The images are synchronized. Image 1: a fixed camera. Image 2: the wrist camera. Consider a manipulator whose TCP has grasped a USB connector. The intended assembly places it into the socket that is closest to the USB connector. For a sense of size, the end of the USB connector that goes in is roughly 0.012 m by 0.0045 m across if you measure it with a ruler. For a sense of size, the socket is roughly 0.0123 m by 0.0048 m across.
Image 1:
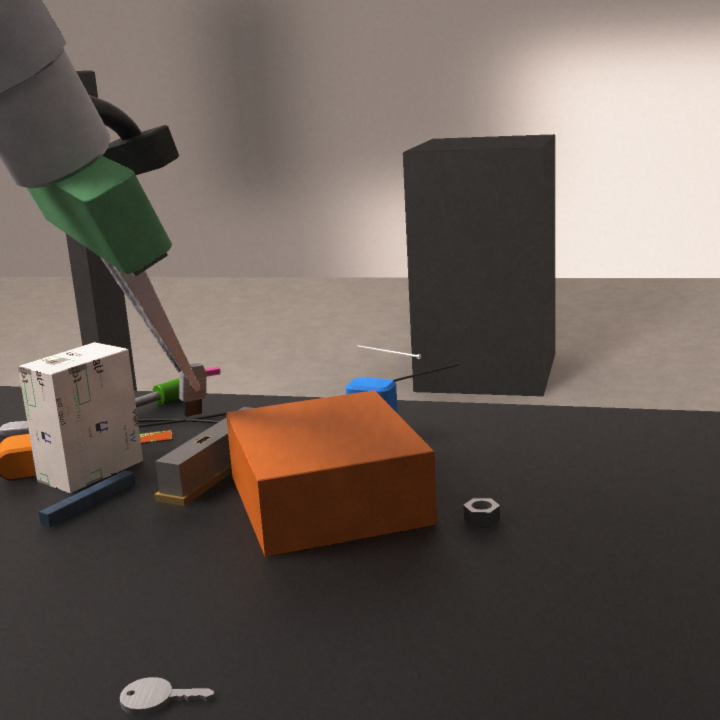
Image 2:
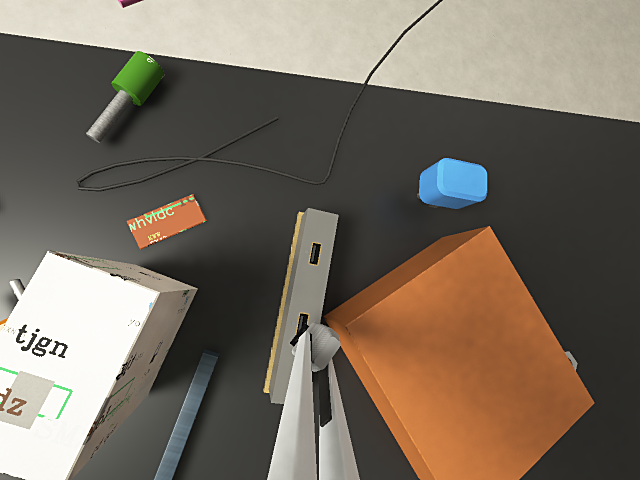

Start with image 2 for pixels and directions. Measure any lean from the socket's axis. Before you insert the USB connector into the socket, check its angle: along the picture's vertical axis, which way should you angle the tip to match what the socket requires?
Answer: Down
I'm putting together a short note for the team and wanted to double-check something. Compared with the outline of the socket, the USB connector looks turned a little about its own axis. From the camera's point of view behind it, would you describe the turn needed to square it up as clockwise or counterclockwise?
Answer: Counterclockwise
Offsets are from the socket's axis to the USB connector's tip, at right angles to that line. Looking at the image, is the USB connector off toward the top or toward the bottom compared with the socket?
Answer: It's off toward the bottom of the image.
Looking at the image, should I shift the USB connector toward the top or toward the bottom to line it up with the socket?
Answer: Shift it toward the top of the image.
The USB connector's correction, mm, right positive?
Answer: 4.3 mm
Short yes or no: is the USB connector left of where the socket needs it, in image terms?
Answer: Yes
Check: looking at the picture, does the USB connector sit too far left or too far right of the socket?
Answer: Too far left
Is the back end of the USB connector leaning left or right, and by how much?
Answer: Right, 8°
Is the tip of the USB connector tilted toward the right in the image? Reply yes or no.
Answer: no
